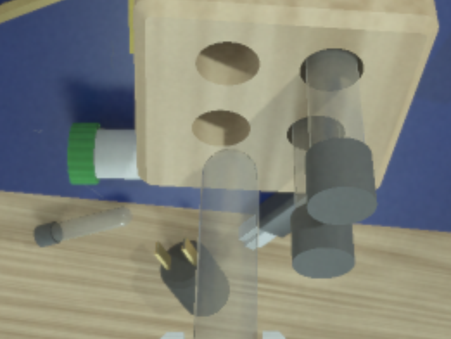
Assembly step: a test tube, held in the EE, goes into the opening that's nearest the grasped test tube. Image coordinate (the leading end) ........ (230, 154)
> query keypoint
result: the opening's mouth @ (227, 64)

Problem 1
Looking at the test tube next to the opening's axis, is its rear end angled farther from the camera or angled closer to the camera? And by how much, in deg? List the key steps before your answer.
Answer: Leading end at (230, 154)
20 mm back along its center line: (227, 276)
If it were straight, that would be at (228, 275)
The difference has a component of 0.8 px farther from the camera
At about 3.62 px/mm, that's 0.8 / 3.62 = 0.2 mm
Its rear end leans asin(0.2 / 20) = 1° that way, so its leading end points closer to the camera
So: farther, 1 degree
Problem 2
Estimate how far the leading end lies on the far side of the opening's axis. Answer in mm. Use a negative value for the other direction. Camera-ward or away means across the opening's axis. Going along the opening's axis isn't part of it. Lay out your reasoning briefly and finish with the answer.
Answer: Leading end at (230, 154), opening at (227, 64)
Gap along the axis ≈ 16.5 mm
Pushed straight in, it lands at (231, 70)
Its miss has a component of 5.8 px farther from the camera
Scale that way ≈ 4.3 px/mm
Offset = 5.8 / 4.3 = 1.3 mm
So: 1.3
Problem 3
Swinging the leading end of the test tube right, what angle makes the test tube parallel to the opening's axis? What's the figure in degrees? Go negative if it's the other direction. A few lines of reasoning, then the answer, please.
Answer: Leading end at (230, 154)
20 mm back along its center line: (227, 276)
If it were straight, that would be at (228, 275)
The difference has a component of 1.7 px left
At about 7.53 px/mm, that's 1.7 / 7.53 = 0.2 mm
Its rear end leans asin(0.2 / 20) = 1° that way, so its leading end points right
So: -1
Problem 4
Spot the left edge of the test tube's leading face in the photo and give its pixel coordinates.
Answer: (217, 153)
